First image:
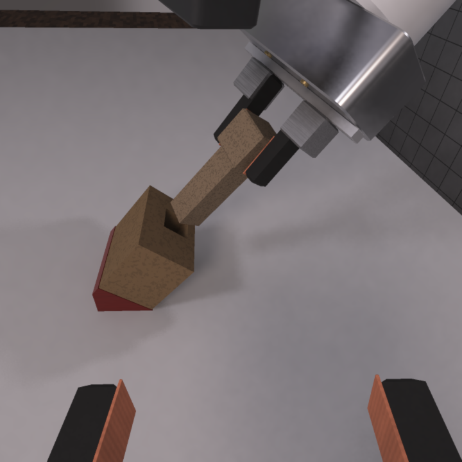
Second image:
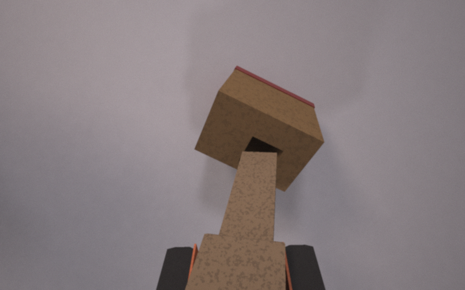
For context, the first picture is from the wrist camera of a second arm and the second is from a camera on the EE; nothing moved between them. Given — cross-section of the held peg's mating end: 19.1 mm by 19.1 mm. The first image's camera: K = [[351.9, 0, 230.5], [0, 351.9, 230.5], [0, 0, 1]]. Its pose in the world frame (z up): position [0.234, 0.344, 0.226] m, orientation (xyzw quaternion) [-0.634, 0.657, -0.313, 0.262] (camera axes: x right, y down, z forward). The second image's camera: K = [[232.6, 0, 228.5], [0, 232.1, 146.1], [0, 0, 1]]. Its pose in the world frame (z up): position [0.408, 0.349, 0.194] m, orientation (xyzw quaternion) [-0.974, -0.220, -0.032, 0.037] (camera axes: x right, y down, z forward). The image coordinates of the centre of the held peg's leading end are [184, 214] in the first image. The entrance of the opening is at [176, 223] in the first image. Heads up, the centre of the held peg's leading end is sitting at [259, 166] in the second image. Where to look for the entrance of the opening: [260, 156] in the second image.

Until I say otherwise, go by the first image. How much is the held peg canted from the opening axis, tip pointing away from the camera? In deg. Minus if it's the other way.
0.0
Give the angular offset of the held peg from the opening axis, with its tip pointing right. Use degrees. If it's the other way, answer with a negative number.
0.0
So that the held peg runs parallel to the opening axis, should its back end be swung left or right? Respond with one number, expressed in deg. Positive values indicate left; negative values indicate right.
0.0
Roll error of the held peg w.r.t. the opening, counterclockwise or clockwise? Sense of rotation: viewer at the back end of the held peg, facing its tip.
counterclockwise
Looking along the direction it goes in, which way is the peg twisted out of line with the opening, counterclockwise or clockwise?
It's twisted 27.7° counterclockwise out of line.
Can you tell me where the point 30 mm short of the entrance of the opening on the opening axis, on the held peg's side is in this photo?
[201, 198]
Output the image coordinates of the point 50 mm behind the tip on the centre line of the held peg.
[228, 168]
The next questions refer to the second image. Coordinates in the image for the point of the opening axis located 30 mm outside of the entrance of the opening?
[255, 188]
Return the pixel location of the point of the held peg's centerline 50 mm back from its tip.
[248, 238]
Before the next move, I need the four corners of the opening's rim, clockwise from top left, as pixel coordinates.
[252, 136], [283, 151], [267, 174], [238, 161]
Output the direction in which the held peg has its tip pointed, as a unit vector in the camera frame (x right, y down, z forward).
[0.20, -0.50, 0.84]
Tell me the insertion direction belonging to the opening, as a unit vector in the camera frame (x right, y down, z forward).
[0.20, -0.50, 0.84]
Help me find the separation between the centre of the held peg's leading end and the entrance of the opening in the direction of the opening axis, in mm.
11 mm
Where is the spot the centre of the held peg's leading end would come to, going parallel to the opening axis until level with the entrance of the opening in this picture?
[261, 156]
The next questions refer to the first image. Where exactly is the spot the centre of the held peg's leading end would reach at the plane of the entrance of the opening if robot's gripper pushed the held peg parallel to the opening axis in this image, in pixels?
[176, 223]
